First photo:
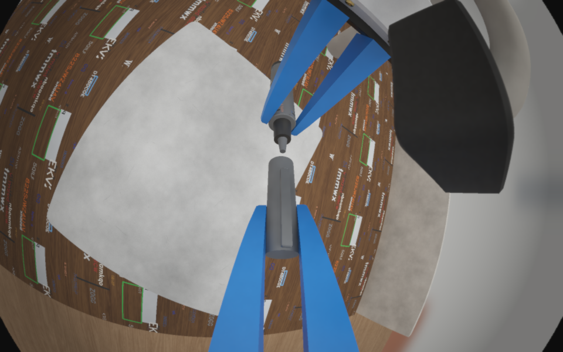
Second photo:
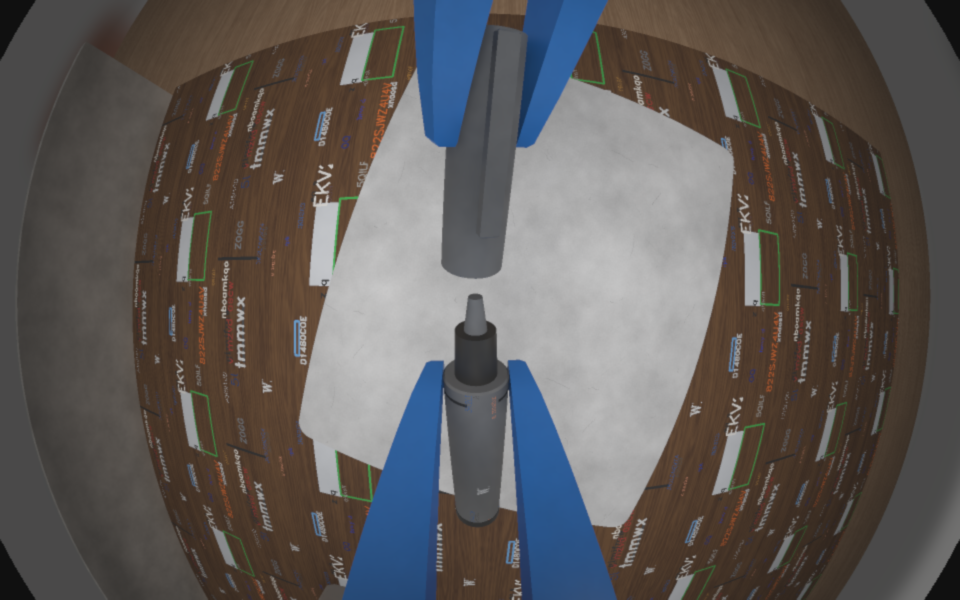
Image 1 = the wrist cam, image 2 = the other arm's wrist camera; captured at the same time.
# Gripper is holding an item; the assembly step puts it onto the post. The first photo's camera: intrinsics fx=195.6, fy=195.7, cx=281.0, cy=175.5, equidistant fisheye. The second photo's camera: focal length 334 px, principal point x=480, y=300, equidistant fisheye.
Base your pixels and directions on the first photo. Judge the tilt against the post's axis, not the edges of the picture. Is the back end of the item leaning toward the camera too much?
Yes
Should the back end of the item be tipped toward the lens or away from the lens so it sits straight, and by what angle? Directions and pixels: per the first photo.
Away from the lens, 8°
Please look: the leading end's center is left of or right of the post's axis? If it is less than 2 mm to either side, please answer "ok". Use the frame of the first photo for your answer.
ok
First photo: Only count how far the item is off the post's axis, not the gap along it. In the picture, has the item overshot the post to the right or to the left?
It has overshot to the left.
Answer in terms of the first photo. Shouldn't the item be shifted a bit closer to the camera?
Yes
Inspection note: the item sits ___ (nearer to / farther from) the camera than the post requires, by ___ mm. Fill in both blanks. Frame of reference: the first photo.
Farther from, 3.7 mm
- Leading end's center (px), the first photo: x=281, y=164
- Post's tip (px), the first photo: x=282, y=151
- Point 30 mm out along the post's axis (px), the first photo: x=283, y=195
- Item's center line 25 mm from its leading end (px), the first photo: x=281, y=198
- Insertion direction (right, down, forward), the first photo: [-0.01, -0.86, 0.51]
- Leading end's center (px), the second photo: x=471, y=264
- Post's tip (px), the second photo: x=475, y=296
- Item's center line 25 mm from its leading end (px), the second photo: x=479, y=167
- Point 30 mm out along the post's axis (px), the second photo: x=474, y=176
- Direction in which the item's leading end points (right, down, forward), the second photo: [-0.08, 0.84, 0.54]
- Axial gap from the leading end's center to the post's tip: 7.4 mm
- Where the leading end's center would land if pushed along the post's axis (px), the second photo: x=471, y=290
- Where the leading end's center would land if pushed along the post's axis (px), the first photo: x=280, y=155
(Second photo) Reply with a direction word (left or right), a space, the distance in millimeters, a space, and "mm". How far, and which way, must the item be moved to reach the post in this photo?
right 0.9 mm
